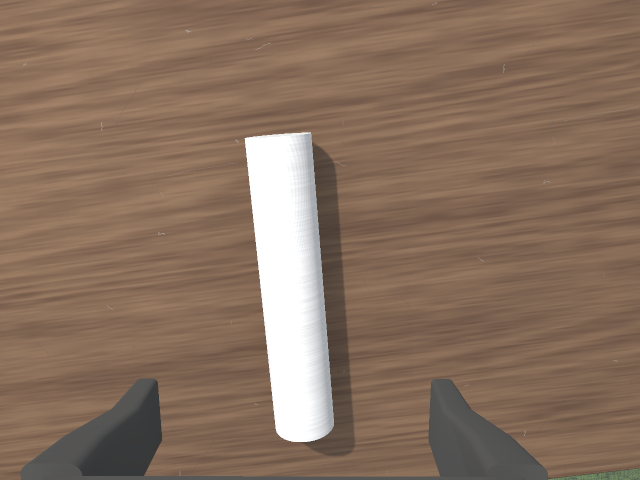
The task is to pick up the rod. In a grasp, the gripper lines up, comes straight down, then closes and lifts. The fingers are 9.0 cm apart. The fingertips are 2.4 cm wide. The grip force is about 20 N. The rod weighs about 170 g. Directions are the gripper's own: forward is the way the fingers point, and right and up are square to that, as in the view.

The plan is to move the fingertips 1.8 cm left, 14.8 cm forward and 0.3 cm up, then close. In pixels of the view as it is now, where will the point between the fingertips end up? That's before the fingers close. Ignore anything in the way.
[277, 273]

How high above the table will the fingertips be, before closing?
1.4 cm

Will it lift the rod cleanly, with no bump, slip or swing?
Yes.
